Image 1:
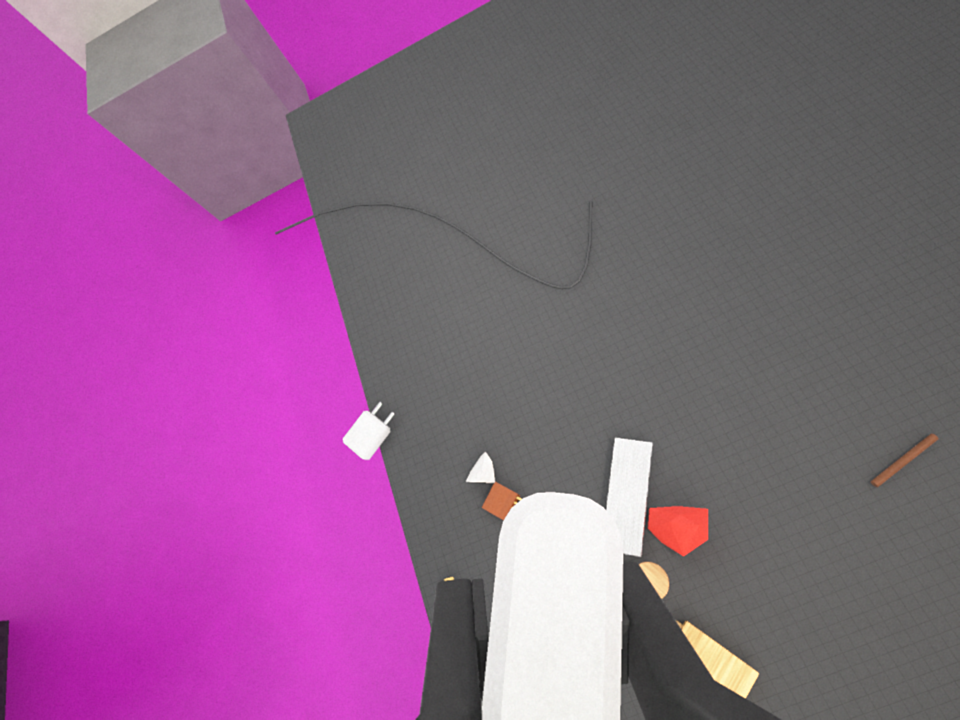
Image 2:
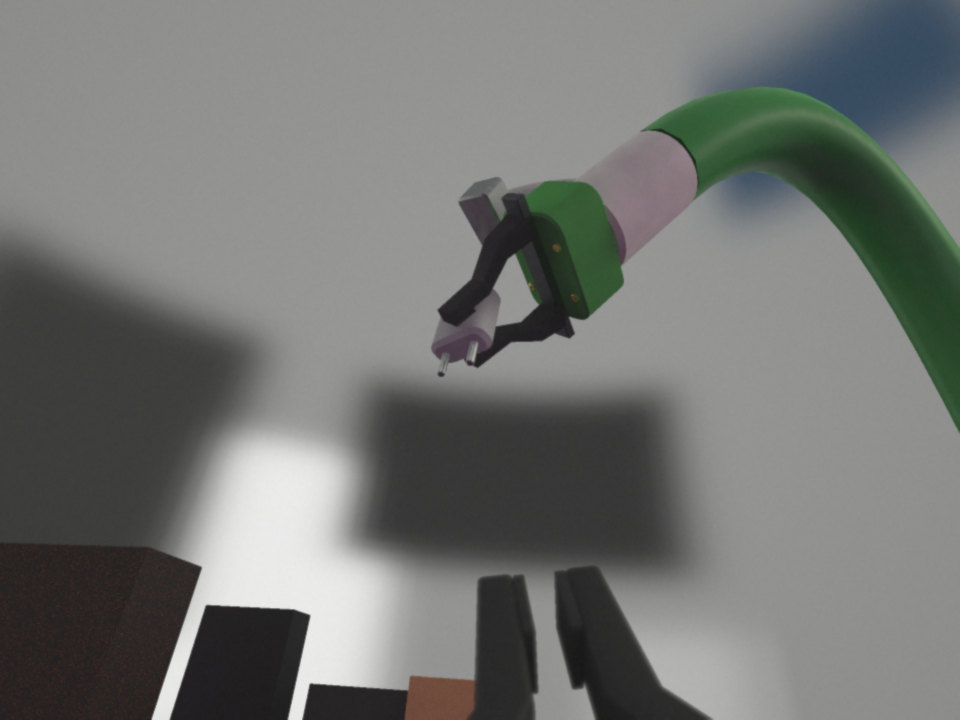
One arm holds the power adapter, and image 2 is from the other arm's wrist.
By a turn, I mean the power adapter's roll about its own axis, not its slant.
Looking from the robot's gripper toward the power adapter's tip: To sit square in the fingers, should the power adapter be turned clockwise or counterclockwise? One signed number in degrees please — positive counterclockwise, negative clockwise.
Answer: 12

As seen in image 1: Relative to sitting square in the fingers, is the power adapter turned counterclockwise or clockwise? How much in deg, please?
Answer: 12 deg clockwise
